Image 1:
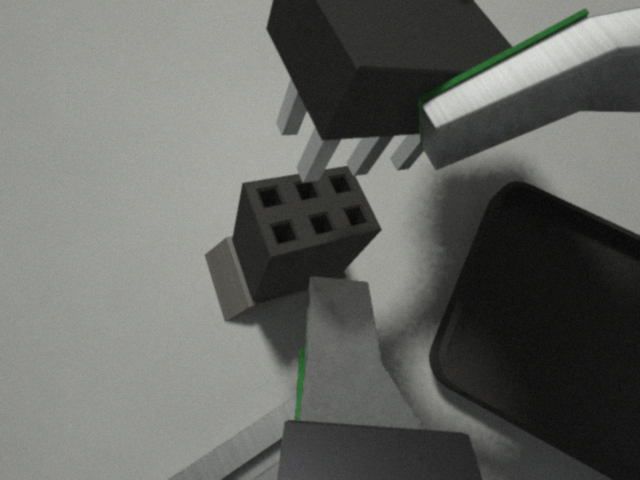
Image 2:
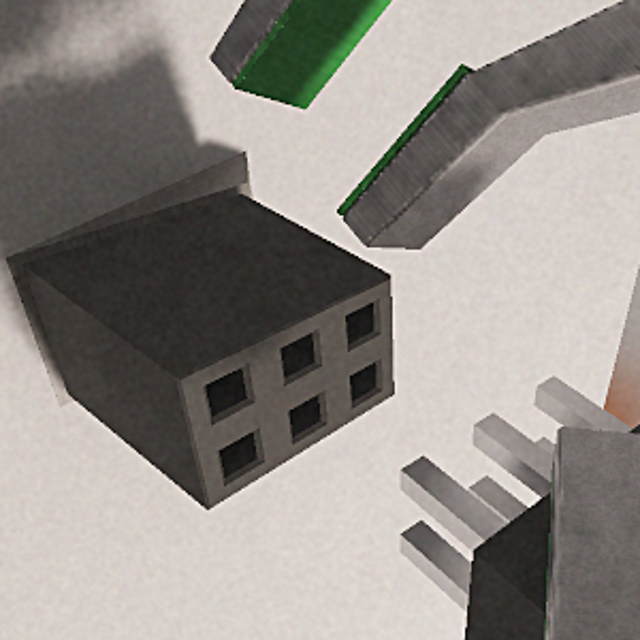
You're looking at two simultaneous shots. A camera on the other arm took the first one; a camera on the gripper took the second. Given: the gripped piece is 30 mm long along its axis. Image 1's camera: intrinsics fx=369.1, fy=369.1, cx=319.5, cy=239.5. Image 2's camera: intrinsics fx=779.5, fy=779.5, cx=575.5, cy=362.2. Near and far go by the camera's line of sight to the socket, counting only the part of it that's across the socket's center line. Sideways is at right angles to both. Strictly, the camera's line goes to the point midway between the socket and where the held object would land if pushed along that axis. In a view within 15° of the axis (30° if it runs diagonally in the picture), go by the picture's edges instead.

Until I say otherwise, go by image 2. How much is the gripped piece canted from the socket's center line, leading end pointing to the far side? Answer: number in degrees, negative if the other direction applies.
1
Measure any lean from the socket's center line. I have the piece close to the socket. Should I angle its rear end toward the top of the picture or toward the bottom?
Top
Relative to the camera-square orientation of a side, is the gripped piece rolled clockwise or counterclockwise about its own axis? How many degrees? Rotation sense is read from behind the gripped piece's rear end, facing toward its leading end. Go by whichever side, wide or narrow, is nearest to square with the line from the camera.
36° clockwise
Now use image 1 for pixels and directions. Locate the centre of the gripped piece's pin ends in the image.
(345, 147)
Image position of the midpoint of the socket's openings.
(314, 206)
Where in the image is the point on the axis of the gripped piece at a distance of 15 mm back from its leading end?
(377, 92)
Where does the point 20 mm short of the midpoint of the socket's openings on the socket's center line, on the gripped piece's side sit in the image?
(336, 165)
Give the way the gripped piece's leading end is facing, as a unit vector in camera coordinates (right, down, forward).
[-0.34, 0.48, 0.81]
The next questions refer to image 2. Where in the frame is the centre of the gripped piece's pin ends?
(479, 460)
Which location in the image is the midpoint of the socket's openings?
(305, 388)
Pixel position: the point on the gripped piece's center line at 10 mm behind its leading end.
(532, 501)
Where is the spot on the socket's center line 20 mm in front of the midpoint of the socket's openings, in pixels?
(397, 450)
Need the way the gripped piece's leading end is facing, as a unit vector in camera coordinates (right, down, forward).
[-0.75, -0.49, 0.45]
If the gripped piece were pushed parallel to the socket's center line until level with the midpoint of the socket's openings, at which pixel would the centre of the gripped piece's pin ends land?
(322, 359)
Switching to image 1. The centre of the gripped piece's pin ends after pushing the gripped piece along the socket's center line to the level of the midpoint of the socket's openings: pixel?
(307, 218)
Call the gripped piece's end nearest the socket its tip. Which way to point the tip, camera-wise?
Away from the camera.
